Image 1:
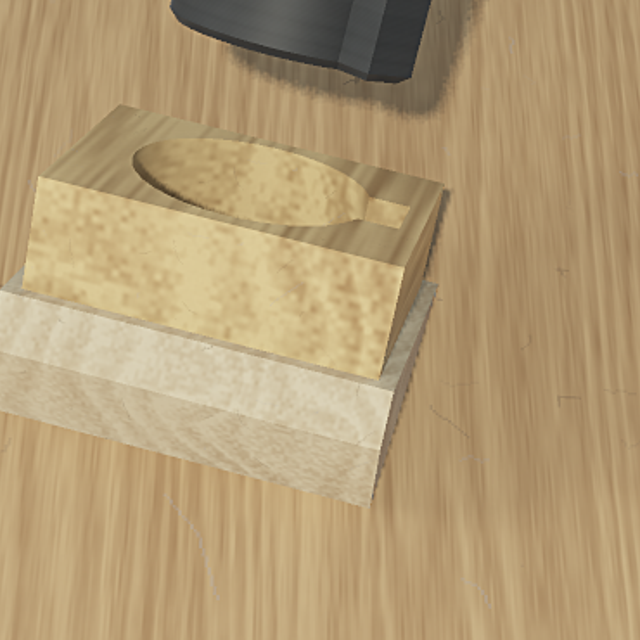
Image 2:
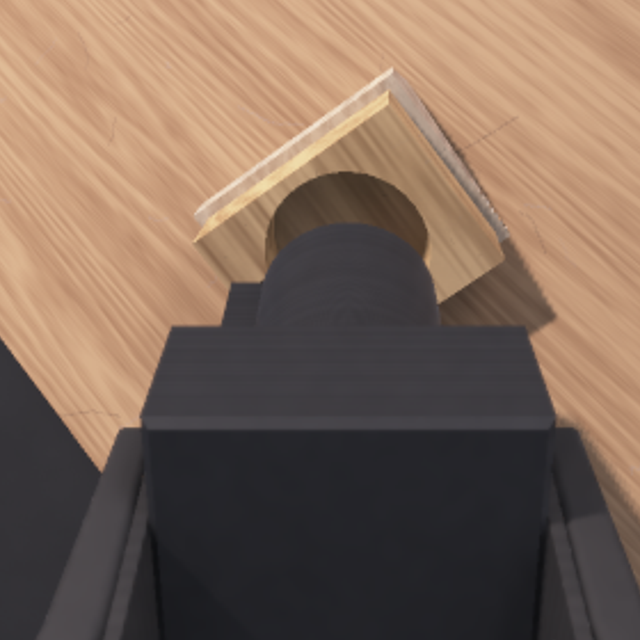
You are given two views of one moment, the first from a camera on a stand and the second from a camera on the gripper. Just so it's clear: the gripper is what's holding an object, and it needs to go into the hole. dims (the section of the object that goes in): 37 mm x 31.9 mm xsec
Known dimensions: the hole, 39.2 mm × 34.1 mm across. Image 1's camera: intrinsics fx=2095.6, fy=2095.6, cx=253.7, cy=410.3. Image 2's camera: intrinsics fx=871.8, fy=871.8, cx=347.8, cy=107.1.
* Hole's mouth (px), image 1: (251,180)
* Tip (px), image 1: (281,42)
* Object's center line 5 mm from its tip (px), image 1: (289,6)
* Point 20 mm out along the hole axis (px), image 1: (278,42)
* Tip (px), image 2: (348,298)
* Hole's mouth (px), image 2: (347,251)
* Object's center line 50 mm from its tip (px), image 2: (348,499)
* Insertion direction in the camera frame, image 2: [0.05, -0.20, 0.98]
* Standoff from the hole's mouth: 20 mm
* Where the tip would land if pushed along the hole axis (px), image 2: (352,259)
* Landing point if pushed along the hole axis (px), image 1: (255,176)
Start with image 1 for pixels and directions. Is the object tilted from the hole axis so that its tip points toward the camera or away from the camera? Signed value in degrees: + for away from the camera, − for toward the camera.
-6.6
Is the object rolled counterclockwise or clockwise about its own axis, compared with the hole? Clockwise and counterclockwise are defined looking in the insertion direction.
Clockwise
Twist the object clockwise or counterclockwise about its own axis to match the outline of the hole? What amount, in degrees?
Counterclockwise, 36.8 degrees
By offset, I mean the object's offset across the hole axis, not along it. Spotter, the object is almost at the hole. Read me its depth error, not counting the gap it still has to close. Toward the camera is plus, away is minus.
-2 mm
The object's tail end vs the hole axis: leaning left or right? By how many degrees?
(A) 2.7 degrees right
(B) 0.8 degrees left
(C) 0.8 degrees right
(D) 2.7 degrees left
A
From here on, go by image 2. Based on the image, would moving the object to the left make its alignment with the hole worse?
No
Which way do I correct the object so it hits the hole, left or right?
left
